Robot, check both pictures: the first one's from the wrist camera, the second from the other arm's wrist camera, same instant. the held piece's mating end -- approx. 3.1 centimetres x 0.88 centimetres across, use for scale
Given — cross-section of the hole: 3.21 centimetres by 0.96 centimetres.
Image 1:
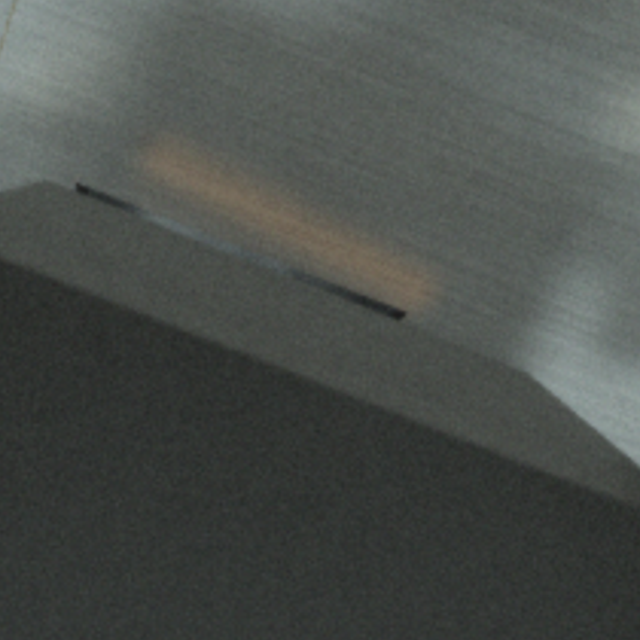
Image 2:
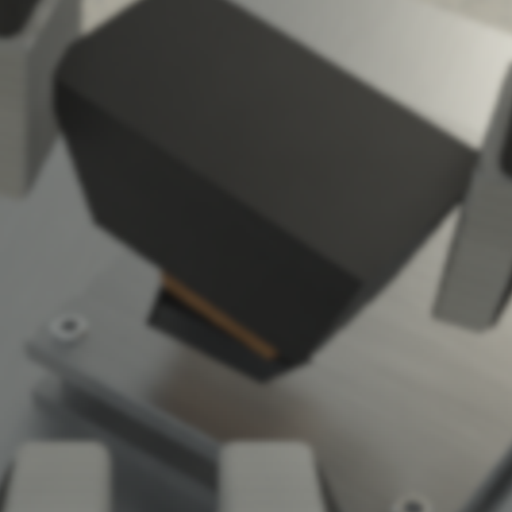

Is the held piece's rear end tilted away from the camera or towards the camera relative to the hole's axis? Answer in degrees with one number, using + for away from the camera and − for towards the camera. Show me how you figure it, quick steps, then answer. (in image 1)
Leading end at (235, 337)
30 mm back along its center line: (235, 507)
If it were straight, that would be at (181, 486)
The difference has a component of 2.2 px away from the camera
At about 12.45 px/mm, that's 2.2 / 12.45 = 0.2 mm
Its rear end leans asin(0.2 / 30) = 0° that way
=> 0
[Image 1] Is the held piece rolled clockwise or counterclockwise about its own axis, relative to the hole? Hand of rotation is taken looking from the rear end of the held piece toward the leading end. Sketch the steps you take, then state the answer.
Across its leading end, its midline runs from (83, 277) to (384, 395)
Matched to the hole, that would run from (79, 285) to (388, 387)
So it's rolled about 3° clockwise
=> clockwise
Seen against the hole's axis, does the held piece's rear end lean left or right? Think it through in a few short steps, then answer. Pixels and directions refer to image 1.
Leading end at (235, 337)
30 mm back along its center line: (235, 507)
If it were straight, that would be at (181, 486)
The difference has a component of 58.7 px right
At about 13.94 px/mm, that's 58.7 / 13.94 = 4.2 mm
Its rear end leans asin(4.2 / 30) = 8° that way, so its leading end points left
=> right
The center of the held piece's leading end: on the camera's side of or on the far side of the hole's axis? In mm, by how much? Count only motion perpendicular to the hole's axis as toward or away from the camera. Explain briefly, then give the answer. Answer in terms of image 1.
Image 1: leading end at (235, 337), hole at (224, 294)
Image 2: leading end at (230, 306), hole at (219, 337)
Let g be the gap along the axis, d the offset away from image 1's camera, and s the offset to the right in image 1
s ≈ 2.3 mm
In image 1 it looks 3.1 mm out along the axis: 0.36 g + 0.93 d - 0.02 s = 3.1
In image 2 it looks 5.1 mm out along the axis: 0.71 g - 0.58 d - 0.41 s = 5.1
Solving: g = 8.6 mm, d = 0.1 mm
=> far side, 0.1 mm
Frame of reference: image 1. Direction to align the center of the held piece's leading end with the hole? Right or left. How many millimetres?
left, 2.3 mm
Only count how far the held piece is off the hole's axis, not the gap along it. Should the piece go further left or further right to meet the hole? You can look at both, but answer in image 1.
left
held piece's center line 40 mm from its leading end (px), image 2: (264, 116)
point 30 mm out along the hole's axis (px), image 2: (219, 196)
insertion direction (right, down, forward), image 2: [0.03, 0.66, 0.75]
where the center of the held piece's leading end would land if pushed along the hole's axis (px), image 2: (230, 343)
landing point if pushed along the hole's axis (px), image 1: (248, 304)
